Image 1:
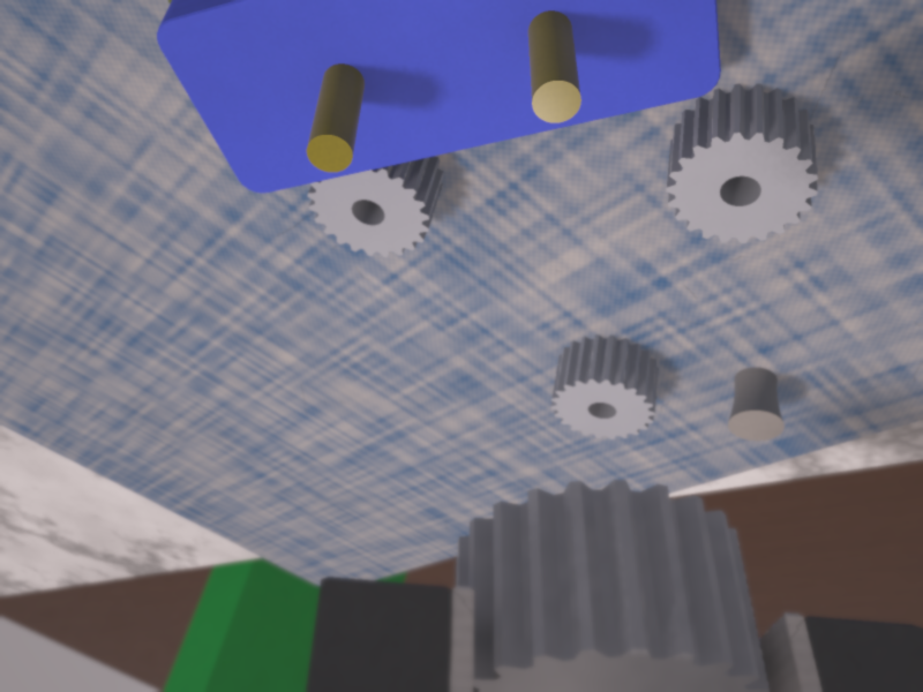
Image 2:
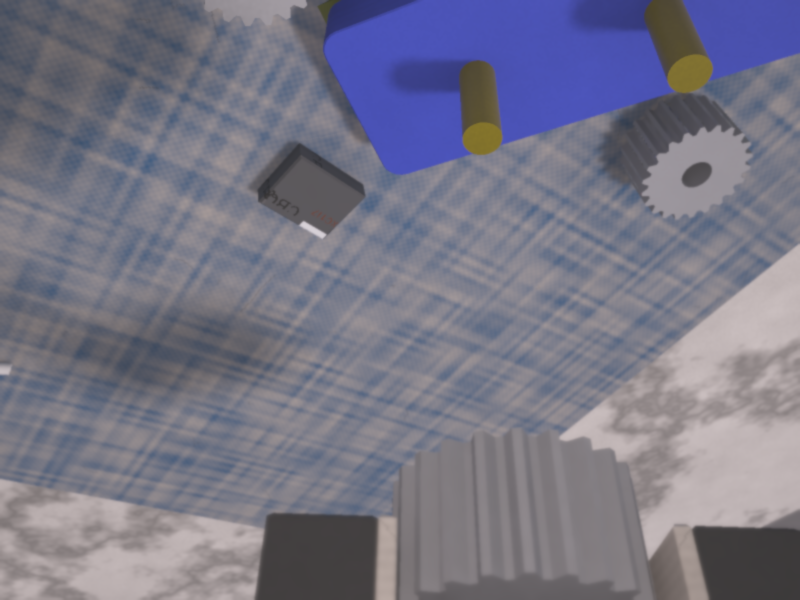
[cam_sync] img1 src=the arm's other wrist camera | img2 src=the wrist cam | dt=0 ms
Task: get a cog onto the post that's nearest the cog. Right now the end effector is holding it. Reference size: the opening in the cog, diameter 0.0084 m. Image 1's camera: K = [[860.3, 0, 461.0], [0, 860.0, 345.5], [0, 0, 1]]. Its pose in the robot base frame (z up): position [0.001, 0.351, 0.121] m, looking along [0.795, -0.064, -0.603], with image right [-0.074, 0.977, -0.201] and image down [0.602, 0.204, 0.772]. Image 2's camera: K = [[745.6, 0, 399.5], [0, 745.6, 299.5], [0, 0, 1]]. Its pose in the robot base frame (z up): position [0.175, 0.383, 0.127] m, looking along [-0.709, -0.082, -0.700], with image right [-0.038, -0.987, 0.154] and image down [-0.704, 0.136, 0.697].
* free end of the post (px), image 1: [556, 102]
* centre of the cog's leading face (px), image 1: [594, 554]
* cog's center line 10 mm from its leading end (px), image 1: [602, 643]
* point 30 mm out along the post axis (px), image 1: [567, 221]
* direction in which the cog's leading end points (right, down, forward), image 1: [0.02, -0.76, 0.66]
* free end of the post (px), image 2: [482, 139]
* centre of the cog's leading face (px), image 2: [510, 489]
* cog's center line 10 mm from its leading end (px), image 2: [517, 566]
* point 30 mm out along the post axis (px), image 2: [491, 242]
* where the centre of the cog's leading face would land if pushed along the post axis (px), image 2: [479, 120]
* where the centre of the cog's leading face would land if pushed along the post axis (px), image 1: [556, 126]
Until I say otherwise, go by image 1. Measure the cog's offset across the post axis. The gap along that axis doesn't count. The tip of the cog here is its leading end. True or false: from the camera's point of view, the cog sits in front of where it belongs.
False
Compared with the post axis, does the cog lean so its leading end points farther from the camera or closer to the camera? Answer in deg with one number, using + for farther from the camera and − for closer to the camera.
0
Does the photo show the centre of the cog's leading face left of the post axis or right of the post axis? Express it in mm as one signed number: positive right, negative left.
0
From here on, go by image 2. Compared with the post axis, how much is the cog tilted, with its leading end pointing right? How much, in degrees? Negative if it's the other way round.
0
